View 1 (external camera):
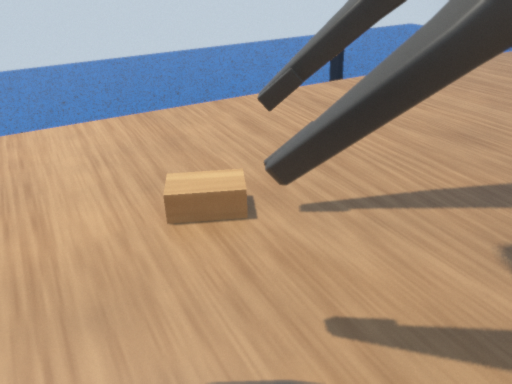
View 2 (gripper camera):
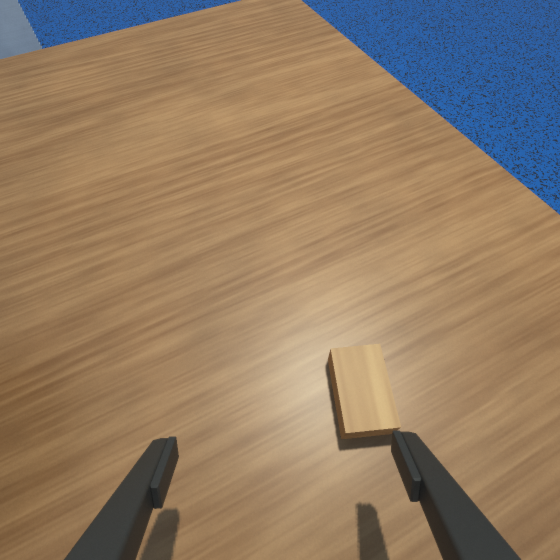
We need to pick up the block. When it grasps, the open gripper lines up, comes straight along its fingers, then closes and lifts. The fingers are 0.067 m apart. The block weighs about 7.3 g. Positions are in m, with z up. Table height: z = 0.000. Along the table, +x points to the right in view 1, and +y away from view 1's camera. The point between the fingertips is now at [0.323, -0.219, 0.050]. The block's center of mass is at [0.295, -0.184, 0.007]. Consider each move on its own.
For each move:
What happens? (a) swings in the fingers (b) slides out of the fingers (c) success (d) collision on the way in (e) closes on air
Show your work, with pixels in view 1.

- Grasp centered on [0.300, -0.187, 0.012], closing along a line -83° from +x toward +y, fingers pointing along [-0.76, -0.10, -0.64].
Open fingertips: [213, 160] and [221, 225]
Their height above the table: 0.012 m
Way in: clear.
The fingers overlap it by 0.009 m from their tips.
Width at the pads: 0.022 m
Once gripped, the pads press on it head-on.
Weight: about 7.3 g
Center of mass: [206, 195]
The pads can hold that.
Answer: c

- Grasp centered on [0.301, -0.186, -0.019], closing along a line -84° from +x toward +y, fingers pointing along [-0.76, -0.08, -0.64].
Open fingertips: [220, 210] and [226, 286]
Their height above the table: -0.019 m
Way in: a finger hits the table at [269, 176].
Answer: d

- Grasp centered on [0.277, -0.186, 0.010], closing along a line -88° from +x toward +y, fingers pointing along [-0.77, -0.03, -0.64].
Open fingertips: [174, 163] and [156, 230]
Their height above the table: 0.010 m
Way in: clear.
The fingers overlap it by 0.011 m from their tips.
Width at the pads: 0.023 m
Once gripped, the pads press on it head-on.
Weight: about 7.3 g
Center of mass: [206, 195]
The pads can hold that.
Answer: c
